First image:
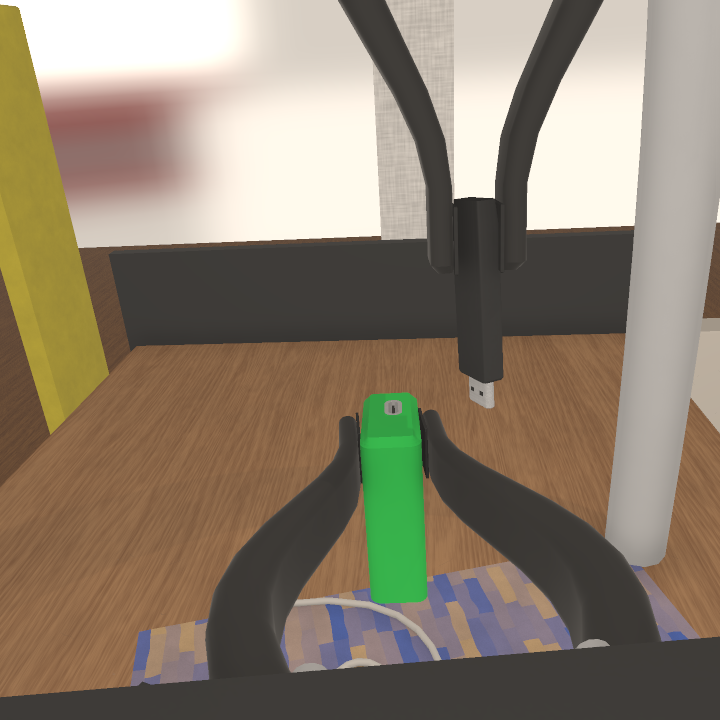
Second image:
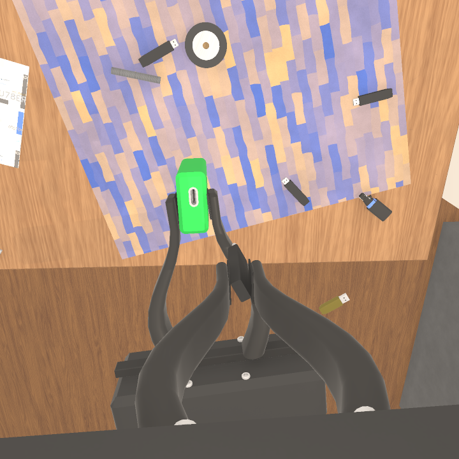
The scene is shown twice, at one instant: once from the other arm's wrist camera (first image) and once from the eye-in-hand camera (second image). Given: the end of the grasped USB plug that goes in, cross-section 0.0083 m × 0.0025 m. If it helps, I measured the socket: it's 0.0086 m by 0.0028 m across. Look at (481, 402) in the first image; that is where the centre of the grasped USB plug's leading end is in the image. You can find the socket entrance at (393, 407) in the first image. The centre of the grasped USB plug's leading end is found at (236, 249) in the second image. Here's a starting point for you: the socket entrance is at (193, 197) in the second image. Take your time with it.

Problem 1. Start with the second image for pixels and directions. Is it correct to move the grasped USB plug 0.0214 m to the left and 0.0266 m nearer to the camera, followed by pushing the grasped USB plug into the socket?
No. Roll the grasped USB plug 26° clockwise, as seen from its tail end. Then make that move, and guide it straight in.
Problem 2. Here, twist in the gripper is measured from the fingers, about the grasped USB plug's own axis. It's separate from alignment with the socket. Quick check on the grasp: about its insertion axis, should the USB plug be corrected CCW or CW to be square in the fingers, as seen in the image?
CW
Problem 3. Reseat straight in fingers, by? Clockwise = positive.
+26°
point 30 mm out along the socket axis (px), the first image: (387, 304)
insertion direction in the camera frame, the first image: [0.06, 0.95, 0.31]
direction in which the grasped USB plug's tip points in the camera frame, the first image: [0.09, 0.95, 0.31]
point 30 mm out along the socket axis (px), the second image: (191, 212)
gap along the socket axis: 0.0114 m
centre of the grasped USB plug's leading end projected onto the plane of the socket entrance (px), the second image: (235, 242)
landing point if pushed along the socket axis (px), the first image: (482, 446)
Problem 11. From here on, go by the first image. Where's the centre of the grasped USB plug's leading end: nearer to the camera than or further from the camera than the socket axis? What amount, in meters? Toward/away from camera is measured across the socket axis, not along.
nearer, 0.0255 m
